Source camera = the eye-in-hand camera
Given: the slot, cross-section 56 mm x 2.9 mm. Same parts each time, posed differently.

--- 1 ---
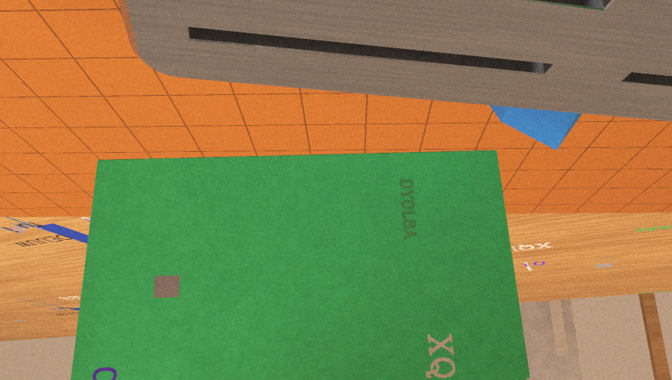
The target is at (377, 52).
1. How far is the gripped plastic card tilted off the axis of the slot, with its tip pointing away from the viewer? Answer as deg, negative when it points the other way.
0
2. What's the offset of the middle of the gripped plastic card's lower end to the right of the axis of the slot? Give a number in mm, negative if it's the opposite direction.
-11
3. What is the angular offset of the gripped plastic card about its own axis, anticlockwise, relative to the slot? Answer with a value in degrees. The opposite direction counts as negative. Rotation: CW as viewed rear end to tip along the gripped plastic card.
8
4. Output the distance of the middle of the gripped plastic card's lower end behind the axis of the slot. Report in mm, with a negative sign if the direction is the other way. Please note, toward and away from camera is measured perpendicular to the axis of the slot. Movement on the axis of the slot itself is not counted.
-3

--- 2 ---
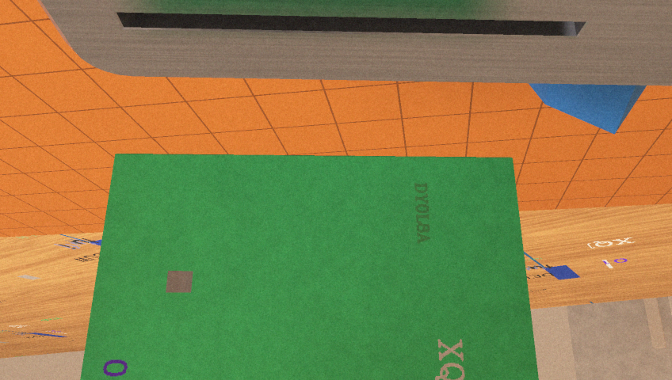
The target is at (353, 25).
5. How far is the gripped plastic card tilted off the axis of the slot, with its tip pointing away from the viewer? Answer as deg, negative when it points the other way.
0
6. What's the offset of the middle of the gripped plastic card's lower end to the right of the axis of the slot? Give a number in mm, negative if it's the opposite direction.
-5
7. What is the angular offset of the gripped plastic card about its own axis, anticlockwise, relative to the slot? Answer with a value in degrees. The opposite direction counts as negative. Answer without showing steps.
1
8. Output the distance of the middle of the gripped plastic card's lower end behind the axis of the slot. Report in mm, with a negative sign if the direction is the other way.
14

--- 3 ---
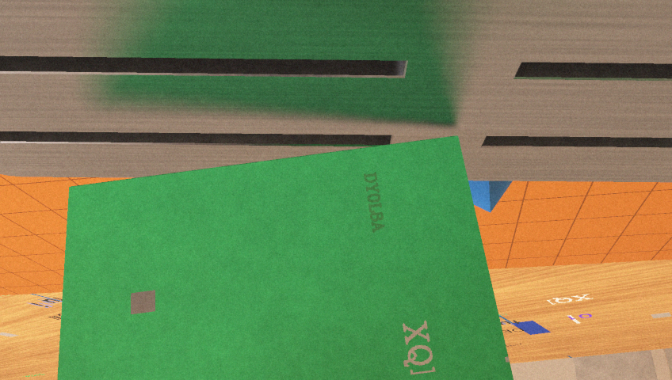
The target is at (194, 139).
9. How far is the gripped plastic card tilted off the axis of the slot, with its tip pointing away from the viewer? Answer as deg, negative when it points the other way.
-2
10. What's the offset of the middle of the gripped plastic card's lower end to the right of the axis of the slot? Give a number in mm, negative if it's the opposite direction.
10
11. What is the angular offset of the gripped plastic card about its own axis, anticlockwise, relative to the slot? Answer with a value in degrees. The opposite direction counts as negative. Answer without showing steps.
4
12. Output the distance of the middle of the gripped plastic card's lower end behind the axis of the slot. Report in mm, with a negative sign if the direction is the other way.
-3
